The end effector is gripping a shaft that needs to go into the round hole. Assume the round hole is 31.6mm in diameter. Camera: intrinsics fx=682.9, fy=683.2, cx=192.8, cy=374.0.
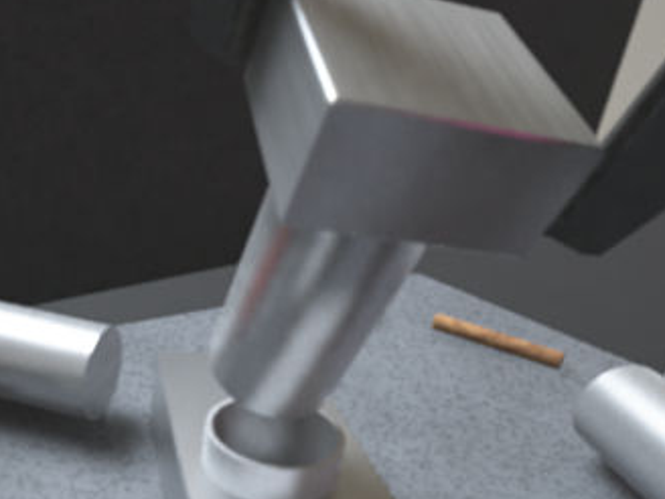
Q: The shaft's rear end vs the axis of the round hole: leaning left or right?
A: right
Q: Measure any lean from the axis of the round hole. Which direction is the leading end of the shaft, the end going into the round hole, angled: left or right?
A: left
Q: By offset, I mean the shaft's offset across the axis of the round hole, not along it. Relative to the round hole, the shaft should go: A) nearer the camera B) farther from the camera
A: A
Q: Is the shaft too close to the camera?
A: No.
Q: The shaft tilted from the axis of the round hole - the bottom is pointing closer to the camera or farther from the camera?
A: farther
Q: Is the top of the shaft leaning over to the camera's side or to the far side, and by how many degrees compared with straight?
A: To the camera's side, 21 degrees.
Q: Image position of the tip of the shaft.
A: (271, 365)
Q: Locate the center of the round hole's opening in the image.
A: (275, 429)
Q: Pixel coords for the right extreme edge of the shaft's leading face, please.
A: (333, 384)
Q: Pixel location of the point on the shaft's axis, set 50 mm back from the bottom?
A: (358, 192)
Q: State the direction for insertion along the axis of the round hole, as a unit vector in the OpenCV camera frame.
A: [-0.08, 0.88, 0.47]
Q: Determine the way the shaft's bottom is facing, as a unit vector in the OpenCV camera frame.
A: [-0.23, 0.62, 0.75]
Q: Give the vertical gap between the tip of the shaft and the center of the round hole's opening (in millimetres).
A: 15.9 mm
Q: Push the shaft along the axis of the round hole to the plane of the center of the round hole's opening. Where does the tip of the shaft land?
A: (263, 422)
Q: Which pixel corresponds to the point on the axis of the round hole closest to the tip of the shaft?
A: (284, 371)
